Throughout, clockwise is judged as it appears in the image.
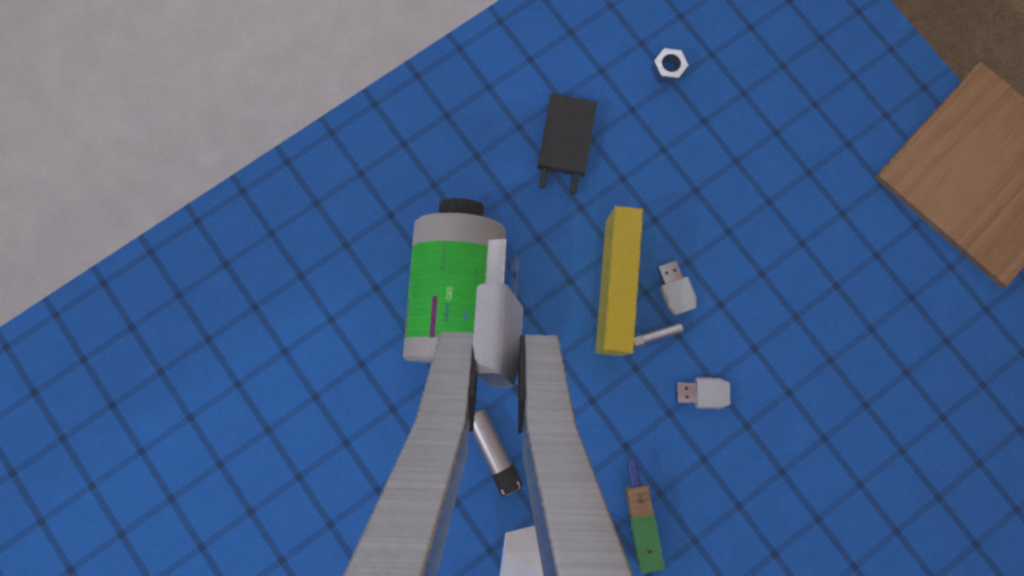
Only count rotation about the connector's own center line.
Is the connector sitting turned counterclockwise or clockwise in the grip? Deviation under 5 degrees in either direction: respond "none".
Counterclockwise
